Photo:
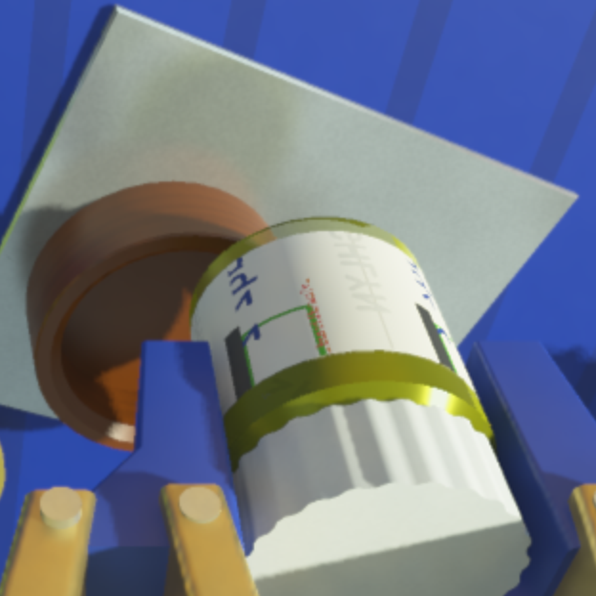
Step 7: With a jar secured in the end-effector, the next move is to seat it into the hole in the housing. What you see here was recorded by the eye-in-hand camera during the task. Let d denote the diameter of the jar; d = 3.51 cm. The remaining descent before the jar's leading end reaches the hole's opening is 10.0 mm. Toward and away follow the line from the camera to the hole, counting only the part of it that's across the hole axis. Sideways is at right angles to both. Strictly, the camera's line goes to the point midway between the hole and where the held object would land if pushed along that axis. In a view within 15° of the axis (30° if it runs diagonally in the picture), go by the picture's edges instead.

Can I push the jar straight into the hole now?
Not yet. Swing the jar's rear end 8 degrees to the right, pivoting on its leading end. Move the jar 21.9 mm to the left and 8.4 mm further from the camera. Then push it straight in.
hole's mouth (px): (174, 352)
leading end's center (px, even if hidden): (302, 301)
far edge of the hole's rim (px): (209, 425)
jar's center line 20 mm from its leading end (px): (330, 396)
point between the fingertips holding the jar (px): (328, 394)
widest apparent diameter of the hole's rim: 227 px
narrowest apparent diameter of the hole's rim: 171 px
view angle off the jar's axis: 43 degrees
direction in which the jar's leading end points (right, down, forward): [0.00, -0.64, 0.77]
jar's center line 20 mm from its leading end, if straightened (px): (348, 386)
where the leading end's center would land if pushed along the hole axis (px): (282, 265)
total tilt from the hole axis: 8 degrees
